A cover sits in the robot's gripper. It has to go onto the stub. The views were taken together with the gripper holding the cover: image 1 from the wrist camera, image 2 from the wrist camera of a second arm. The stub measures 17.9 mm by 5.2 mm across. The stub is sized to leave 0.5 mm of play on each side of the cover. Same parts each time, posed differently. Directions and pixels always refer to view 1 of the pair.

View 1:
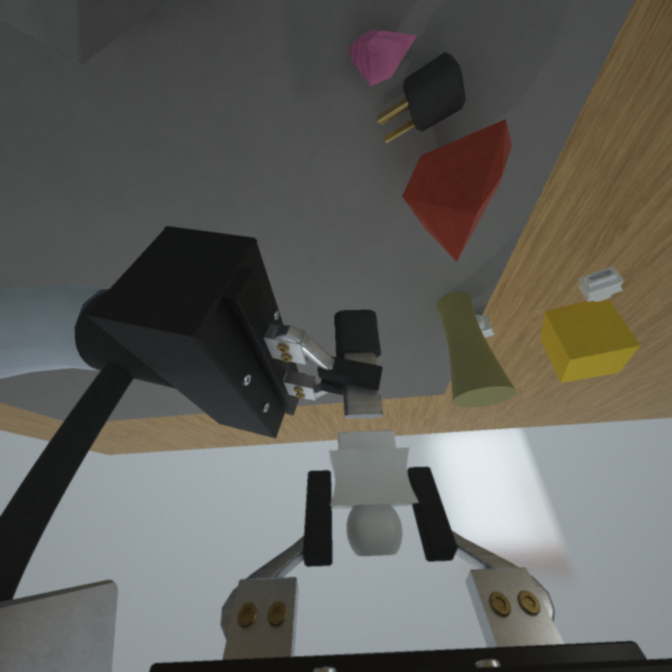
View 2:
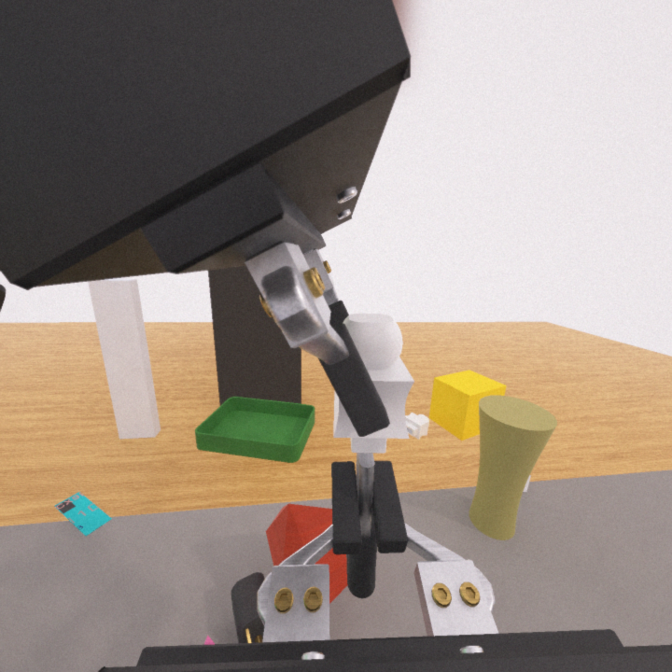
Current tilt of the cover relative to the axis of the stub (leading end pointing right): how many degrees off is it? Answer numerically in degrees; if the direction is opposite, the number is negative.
0

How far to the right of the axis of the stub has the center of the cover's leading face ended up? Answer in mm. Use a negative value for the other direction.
0

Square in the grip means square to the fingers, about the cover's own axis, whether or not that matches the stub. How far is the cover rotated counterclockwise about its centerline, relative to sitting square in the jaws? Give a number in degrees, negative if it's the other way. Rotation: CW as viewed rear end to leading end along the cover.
0

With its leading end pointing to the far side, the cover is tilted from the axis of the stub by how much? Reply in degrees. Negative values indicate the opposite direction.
0
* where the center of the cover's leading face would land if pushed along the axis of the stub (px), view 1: (363, 416)
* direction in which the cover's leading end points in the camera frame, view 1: [-0.03, -0.83, 0.55]

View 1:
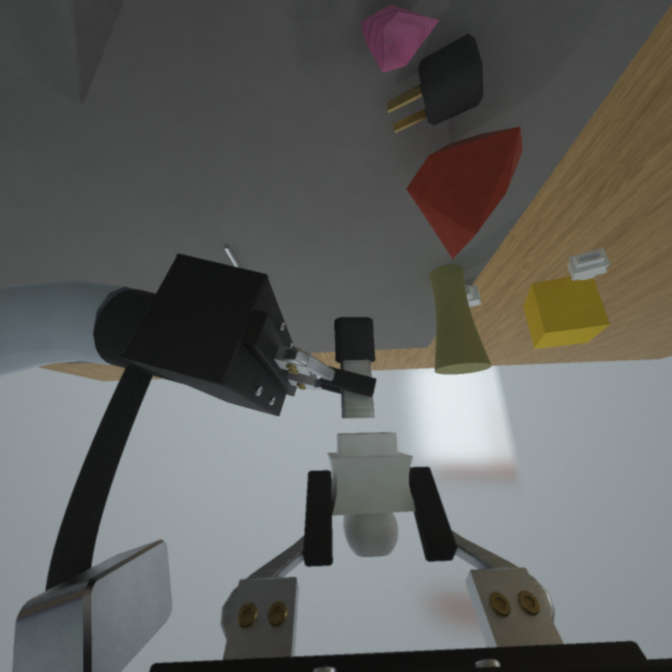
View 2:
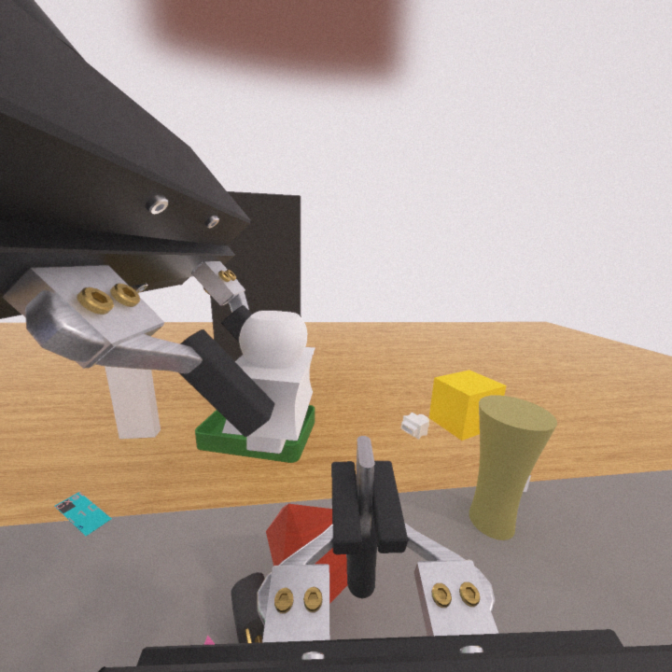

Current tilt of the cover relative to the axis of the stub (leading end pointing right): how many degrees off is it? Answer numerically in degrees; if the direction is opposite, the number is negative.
+1

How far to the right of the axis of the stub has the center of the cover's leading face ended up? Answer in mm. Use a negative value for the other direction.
+3

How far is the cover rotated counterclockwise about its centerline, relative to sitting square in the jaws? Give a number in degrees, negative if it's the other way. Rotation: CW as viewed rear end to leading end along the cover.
-6

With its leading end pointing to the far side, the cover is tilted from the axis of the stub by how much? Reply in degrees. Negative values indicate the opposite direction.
-3
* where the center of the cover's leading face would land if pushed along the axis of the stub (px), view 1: (364, 411)
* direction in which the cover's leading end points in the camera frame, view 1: [-0.02, -0.96, 0.29]

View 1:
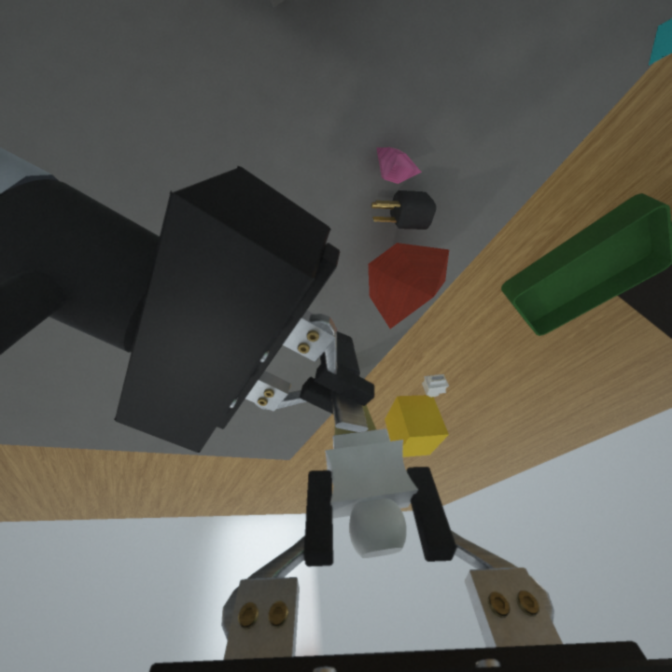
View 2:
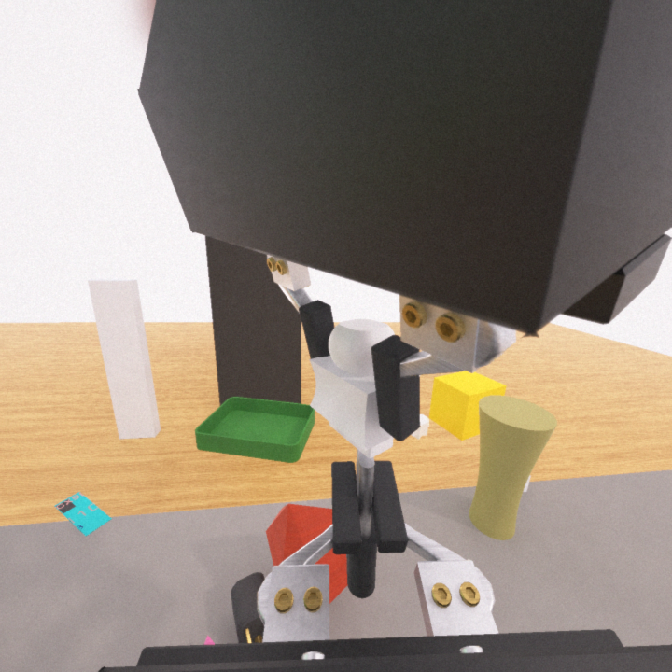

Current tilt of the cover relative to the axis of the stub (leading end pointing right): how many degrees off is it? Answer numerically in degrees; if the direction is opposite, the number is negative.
+1

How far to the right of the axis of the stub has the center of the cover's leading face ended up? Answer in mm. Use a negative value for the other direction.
+2

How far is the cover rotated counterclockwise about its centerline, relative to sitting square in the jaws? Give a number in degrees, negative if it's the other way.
+1

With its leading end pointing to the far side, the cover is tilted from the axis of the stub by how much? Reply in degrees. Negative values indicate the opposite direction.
+1
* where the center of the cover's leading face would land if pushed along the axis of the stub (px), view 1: (357, 425)
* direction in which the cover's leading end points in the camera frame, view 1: [-0.13, -0.71, 0.69]
